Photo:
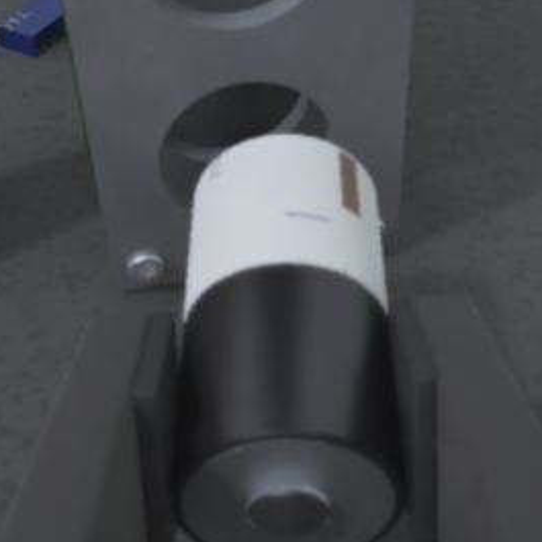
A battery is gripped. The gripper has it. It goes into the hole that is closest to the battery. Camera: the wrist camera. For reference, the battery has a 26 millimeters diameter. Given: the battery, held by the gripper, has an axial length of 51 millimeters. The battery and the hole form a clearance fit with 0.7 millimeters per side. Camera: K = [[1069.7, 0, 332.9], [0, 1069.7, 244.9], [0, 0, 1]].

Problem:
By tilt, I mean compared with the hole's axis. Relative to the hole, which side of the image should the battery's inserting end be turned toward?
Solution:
Left
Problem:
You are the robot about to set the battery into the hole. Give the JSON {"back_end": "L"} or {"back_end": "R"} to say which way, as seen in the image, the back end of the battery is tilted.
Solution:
{"back_end": "L"}
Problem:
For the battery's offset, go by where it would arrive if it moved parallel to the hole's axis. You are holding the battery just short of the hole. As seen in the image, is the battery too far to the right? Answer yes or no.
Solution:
Yes
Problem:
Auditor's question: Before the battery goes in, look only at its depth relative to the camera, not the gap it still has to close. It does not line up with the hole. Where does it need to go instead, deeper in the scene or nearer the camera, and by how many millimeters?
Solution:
Deeper in the scene, 2.3 mm
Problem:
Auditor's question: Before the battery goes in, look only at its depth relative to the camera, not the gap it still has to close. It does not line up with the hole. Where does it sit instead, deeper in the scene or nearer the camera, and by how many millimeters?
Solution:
Nearer the camera, 2.3 mm
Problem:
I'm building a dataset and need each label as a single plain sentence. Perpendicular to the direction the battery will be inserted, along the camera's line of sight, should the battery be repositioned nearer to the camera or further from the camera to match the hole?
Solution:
It should be repositioned further from the camera.
